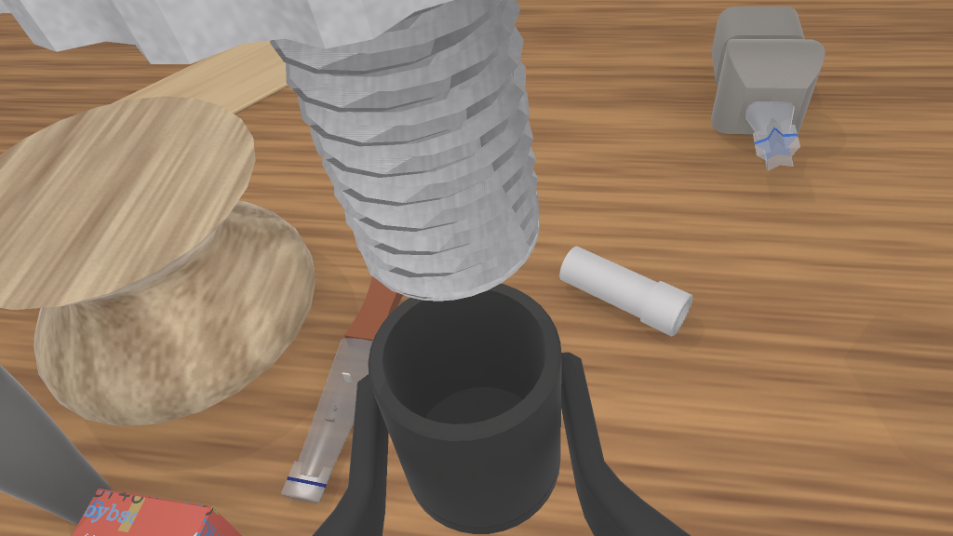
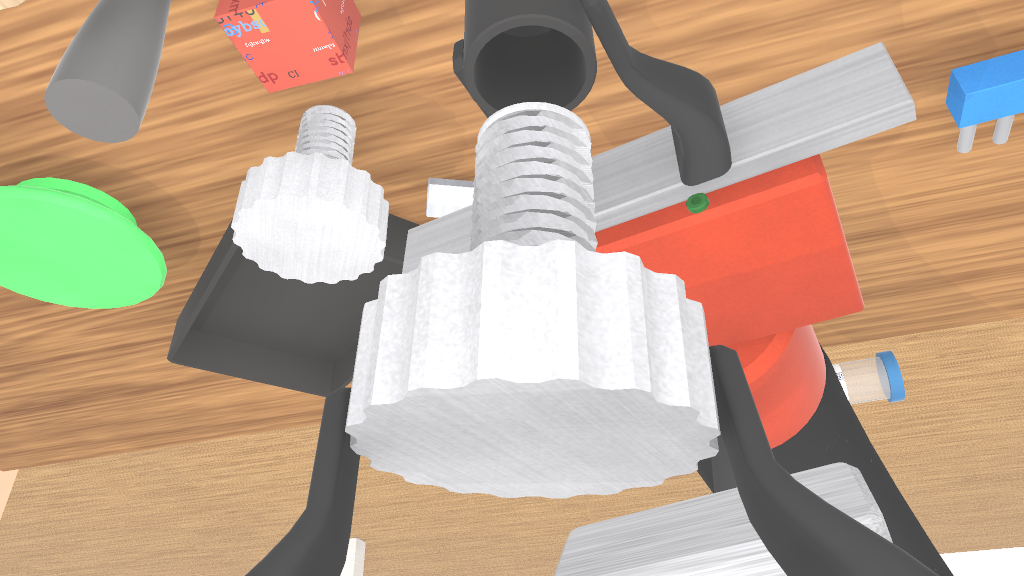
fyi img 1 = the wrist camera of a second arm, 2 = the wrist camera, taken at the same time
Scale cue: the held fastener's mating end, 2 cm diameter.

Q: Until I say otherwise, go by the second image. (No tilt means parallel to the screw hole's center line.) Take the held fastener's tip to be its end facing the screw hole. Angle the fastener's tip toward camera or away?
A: away
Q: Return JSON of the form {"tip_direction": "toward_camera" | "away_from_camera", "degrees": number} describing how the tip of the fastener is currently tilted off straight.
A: {"tip_direction": "toward_camera", "degrees": 3}
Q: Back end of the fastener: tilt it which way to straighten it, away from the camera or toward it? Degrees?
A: Toward the camera, 3°
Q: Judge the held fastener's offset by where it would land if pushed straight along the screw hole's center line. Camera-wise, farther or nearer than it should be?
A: Nearer
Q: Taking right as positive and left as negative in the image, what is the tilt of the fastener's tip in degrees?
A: 3°
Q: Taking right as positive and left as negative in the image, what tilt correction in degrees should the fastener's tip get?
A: -3°
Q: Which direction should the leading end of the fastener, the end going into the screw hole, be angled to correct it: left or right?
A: left
